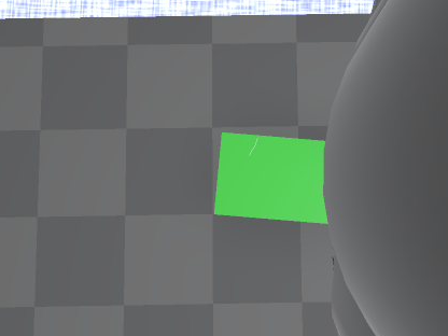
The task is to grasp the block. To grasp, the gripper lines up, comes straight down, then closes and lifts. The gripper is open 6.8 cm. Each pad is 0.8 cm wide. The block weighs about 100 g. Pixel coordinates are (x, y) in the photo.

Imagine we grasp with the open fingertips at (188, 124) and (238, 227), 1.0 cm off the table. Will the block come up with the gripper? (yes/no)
no
